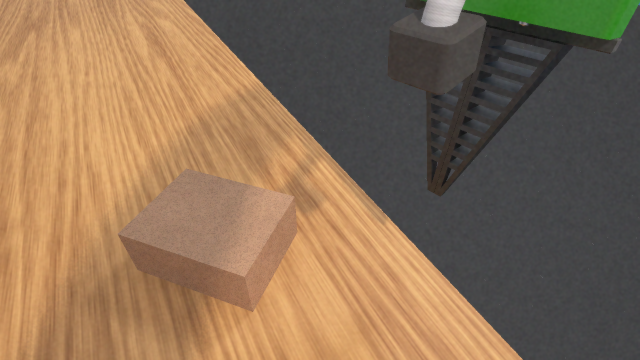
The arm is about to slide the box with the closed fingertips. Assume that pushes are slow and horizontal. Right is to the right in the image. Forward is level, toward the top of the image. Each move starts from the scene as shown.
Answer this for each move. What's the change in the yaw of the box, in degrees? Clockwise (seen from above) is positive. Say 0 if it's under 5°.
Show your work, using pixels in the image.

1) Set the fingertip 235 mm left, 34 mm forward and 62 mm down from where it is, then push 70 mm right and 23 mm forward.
Center of mass: [216, 233]
Path: [144, 219] to [228, 200]
Looking along the push, its line passes 41 mm left of the center of mass.
Pushing on the left turns it clockwise.
Answer: 40

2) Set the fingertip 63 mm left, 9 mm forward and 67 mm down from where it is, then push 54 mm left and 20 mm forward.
Center of mass: [216, 233]
Path: [341, 244] to [279, 227]
Looking along the push, its line passes 32 mm right of the center of mass.
Pushing on the right turns it counterclockwise.
Answer: -12
